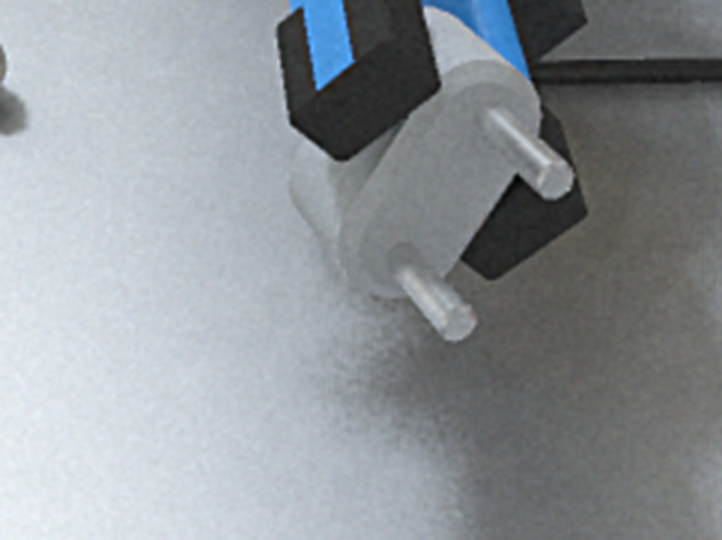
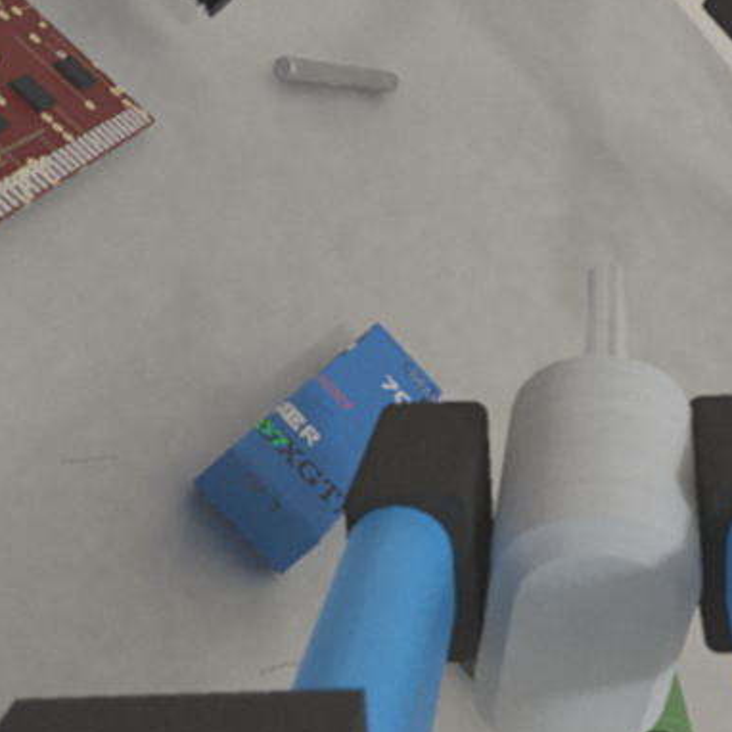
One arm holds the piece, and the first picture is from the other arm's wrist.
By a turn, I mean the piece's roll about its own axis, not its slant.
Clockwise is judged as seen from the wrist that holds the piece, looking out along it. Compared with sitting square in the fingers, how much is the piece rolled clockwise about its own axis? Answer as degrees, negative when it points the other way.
10
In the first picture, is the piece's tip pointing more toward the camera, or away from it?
Toward
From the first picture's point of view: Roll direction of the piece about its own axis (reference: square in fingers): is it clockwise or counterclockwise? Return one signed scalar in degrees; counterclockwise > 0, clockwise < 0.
10
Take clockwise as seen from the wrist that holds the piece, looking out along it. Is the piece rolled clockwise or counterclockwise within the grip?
Clockwise
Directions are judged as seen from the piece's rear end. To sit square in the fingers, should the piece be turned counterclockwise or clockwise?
Counterclockwise
